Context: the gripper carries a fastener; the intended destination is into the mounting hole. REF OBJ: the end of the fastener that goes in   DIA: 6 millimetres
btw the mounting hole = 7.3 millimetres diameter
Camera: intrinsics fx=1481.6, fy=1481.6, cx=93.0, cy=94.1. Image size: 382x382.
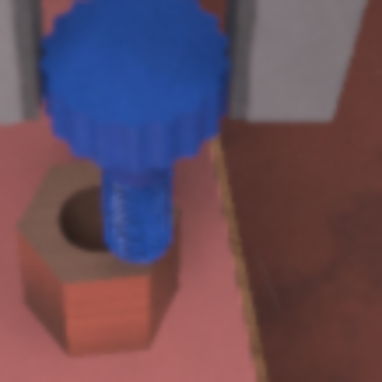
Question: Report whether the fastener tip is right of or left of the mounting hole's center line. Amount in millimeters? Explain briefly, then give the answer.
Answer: Leading end at (138, 236), mounting hole at (98, 218)
Gap along the axis ≈ 1.1 mm
Pushed straight in, it lands at (138, 243)
Its miss has a component of 39.6 px right
Scale that way ≈ 11.24 px/mm
Offset = 39.6 / 11.24 = 3.5 mm
Answer: right, 3.5 mm
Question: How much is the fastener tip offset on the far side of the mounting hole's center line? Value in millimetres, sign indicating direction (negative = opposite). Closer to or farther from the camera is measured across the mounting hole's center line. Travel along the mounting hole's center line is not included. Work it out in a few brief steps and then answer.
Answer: Leading end at (138, 236), mounting hole at (98, 218)
Gap along the axis ≈ 1.1 mm
Pushed straight in, it lands at (138, 243)
Its miss has a component of 25.8 px towards the camera
Scale that way ≈ 9.31 px/mm
Offset = 25.8 / 9.31 = 2.8 mm
Answer: -2.8
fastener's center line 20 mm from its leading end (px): (135, 90)
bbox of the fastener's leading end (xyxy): [106, 209, 171, 264]
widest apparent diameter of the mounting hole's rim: 82 px
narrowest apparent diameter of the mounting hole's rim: 67 px
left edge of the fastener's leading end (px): (105, 237)
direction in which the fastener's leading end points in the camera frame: [0.04, 0.64, 0.77]
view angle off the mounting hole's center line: 35 degrees
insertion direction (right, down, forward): [0.03, 0.64, 0.77]
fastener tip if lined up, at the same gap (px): (98, 211)
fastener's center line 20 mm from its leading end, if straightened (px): (137, 90)
